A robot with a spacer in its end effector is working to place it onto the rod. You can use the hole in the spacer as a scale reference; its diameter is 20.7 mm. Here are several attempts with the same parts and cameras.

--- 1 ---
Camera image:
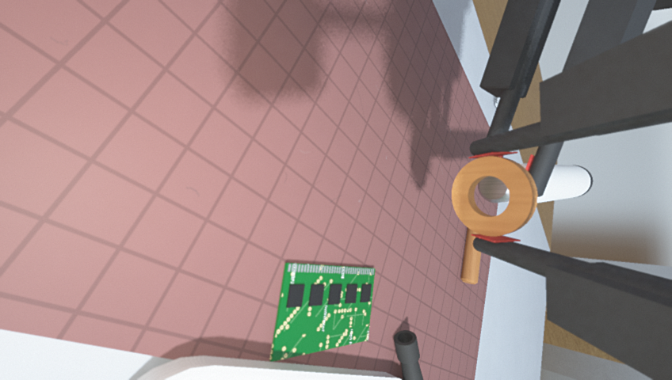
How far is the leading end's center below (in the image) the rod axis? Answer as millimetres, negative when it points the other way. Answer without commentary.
5.5
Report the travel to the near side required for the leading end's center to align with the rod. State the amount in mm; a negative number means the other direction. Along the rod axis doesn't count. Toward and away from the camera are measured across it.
-5.2
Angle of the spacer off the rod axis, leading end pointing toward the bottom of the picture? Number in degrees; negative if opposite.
0
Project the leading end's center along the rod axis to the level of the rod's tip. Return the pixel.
(503, 194)
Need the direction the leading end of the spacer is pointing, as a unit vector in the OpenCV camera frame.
[0.81, -0.04, 0.58]

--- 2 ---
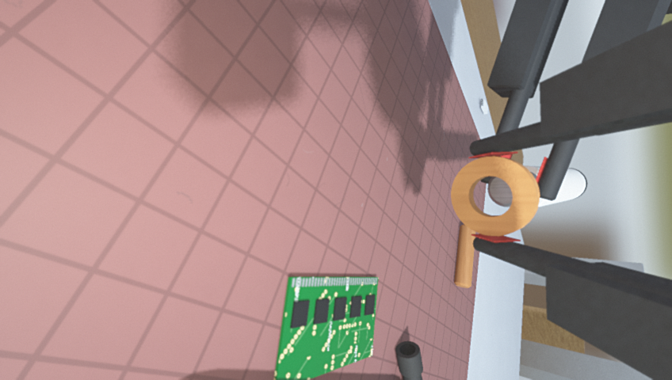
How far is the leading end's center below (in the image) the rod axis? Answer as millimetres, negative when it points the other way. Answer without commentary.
2.9
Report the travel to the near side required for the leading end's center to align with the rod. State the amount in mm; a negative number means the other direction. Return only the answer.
3.1
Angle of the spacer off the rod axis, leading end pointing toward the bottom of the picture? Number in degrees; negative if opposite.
-2
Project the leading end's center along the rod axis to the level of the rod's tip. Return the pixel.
(499, 194)
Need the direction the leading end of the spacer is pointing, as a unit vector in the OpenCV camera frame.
[0.73, -0.06, 0.68]

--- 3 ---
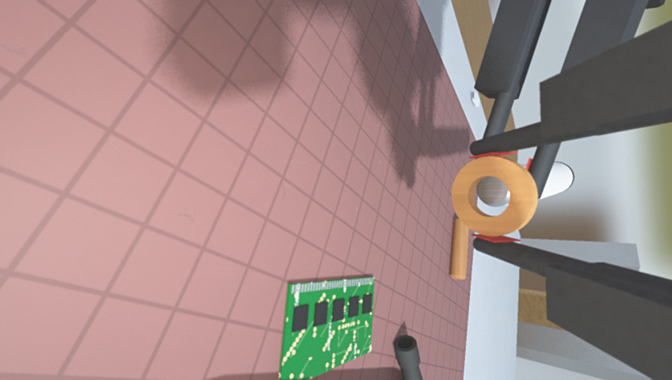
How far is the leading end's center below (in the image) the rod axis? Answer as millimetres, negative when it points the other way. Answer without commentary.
3.3
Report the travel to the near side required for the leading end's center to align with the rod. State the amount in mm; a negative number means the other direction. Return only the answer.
-3.6
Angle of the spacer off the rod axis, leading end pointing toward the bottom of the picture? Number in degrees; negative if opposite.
4
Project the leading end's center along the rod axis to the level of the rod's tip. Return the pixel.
(501, 194)
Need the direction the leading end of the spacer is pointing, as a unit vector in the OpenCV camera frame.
[0.81, -0.04, 0.59]

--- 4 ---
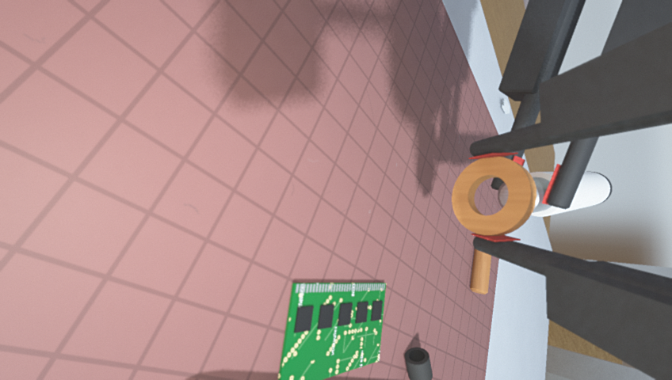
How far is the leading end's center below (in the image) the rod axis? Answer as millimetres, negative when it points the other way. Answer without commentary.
-1.0
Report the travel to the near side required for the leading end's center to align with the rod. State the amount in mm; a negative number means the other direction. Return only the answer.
6.8
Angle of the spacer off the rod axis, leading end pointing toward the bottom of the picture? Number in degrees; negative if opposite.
13
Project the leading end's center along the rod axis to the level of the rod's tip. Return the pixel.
(501, 196)
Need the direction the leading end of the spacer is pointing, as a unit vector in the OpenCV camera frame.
[0.83, 0.18, 0.54]

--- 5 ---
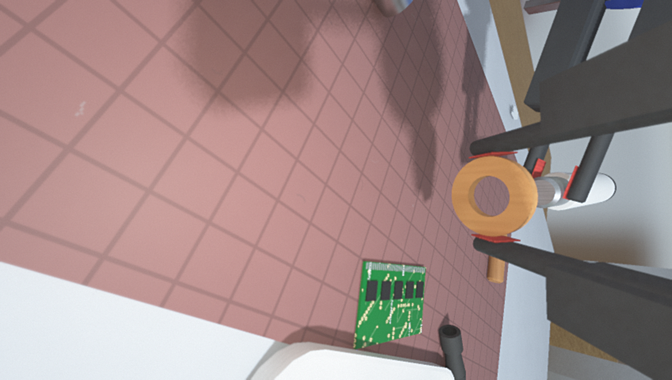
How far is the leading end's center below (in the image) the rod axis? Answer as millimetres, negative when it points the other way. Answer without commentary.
-0.4
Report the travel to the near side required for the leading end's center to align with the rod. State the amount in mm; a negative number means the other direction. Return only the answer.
2.9
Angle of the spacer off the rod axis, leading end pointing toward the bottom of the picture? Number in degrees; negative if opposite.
0
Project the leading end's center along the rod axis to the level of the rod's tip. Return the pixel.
(534, 192)
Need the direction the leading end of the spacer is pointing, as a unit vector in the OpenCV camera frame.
[0.81, -0.04, 0.59]

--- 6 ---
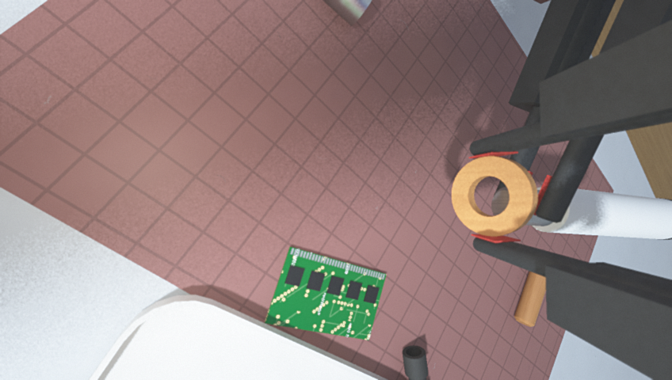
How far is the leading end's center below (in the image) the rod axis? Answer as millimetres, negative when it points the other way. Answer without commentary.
-4.2
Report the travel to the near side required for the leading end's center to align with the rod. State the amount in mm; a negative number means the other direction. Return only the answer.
-1.0
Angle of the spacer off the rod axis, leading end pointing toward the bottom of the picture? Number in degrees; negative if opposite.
-6
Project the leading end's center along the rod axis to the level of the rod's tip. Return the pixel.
(505, 196)
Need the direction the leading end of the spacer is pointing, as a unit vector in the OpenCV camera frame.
[0.81, -0.04, 0.59]

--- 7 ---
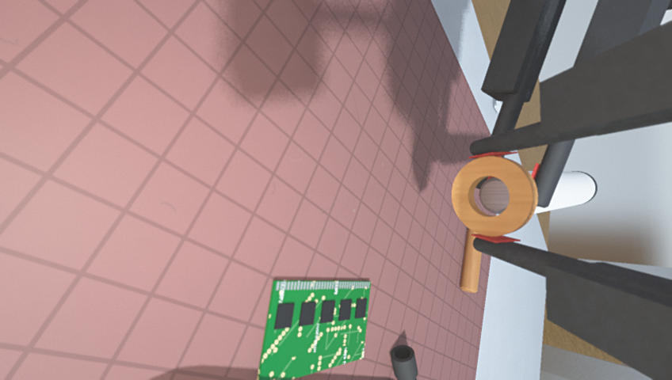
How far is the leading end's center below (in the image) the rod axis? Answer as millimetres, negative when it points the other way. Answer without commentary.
0.0
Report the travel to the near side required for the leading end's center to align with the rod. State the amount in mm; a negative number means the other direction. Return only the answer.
0.0
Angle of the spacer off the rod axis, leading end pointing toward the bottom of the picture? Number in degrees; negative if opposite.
0
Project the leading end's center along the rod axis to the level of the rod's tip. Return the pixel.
(495, 195)
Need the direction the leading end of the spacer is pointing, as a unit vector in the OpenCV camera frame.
[0.81, -0.04, 0.59]

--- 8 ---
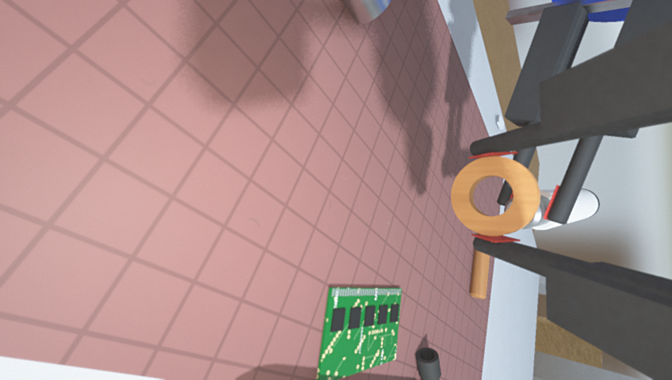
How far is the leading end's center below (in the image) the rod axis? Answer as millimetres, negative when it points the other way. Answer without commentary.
-10.3
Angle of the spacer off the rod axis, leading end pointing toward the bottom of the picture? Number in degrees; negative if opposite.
3
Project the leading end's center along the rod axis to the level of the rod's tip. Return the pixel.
(518, 194)
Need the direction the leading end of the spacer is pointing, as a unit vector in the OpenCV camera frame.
[0.70, 0.06, 0.71]
